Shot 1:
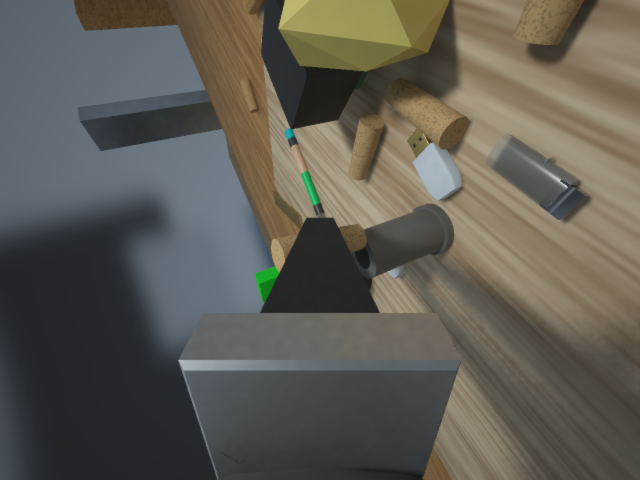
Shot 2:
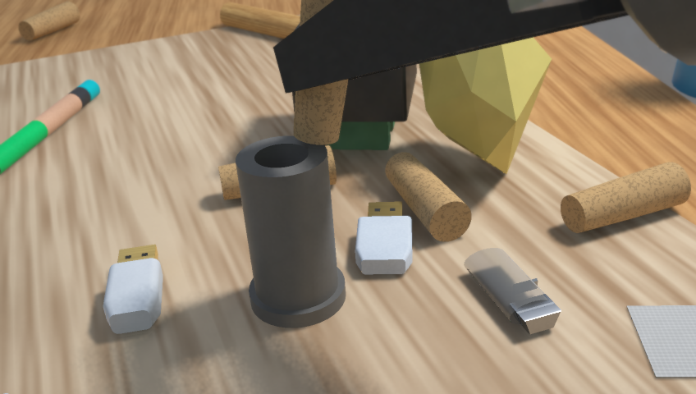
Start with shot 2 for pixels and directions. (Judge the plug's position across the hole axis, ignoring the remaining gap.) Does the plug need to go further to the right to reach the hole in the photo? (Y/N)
N
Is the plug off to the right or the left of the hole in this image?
The right
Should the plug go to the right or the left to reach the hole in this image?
The left
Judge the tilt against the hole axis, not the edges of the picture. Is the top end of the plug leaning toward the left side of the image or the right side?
Right side
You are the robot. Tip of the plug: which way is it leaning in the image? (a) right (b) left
b
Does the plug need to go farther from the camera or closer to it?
Closer to the camera, by 6.9 mm.
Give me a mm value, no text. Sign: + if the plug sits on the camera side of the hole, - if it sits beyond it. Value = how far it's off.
-6.9
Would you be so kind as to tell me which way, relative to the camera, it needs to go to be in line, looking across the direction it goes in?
Toward the camera
